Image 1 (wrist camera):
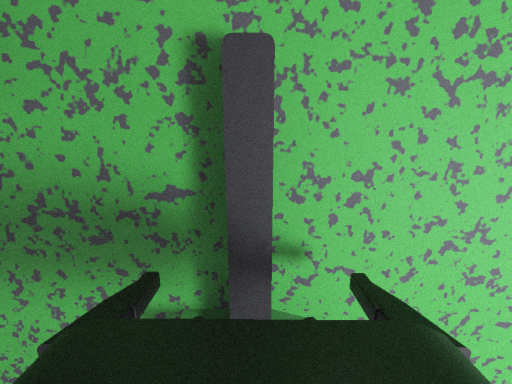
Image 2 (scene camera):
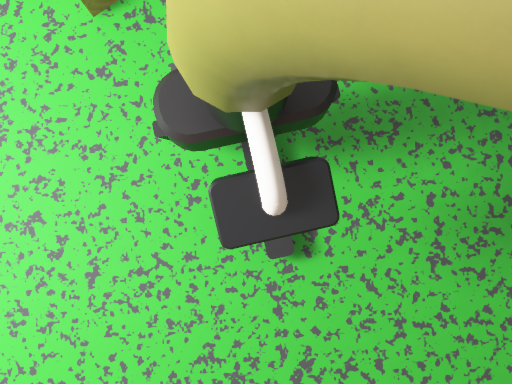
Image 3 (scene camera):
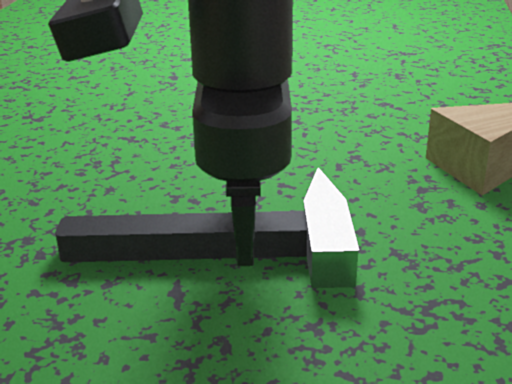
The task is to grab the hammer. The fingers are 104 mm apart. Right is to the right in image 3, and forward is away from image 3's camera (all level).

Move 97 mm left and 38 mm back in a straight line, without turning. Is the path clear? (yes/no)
yes
